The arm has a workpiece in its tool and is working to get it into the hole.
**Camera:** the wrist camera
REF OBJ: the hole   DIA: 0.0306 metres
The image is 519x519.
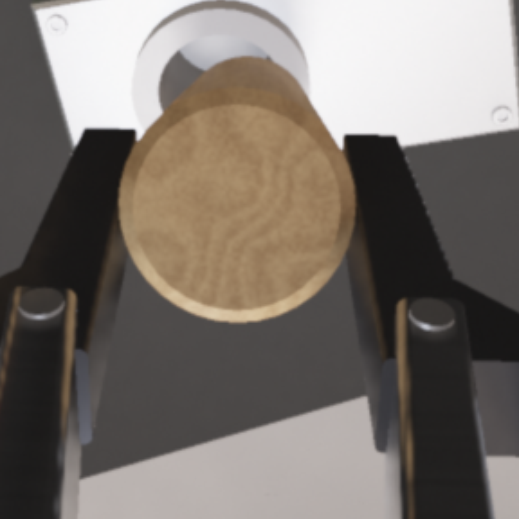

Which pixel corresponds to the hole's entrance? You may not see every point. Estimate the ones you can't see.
(220, 93)
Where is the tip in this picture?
(247, 119)
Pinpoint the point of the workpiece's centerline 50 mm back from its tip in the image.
(243, 147)
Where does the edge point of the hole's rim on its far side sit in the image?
(219, 149)
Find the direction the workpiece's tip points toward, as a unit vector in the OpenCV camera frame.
[0.04, -0.04, 1.00]
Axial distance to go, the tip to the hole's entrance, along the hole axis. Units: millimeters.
13 mm
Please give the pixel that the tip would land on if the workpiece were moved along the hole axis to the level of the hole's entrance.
(247, 95)
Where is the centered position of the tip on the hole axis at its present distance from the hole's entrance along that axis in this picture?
(219, 117)
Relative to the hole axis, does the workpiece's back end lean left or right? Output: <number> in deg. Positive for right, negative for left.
-1
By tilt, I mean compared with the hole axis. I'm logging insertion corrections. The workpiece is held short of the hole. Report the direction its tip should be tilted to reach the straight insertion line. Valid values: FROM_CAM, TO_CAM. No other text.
TO_CAM
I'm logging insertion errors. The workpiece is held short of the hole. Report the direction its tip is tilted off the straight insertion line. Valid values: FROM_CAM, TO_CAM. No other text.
FROM_CAM
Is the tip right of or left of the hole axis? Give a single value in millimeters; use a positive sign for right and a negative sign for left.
6
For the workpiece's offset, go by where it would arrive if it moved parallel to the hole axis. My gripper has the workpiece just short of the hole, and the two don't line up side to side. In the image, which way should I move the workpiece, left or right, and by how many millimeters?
Left, 6 mm
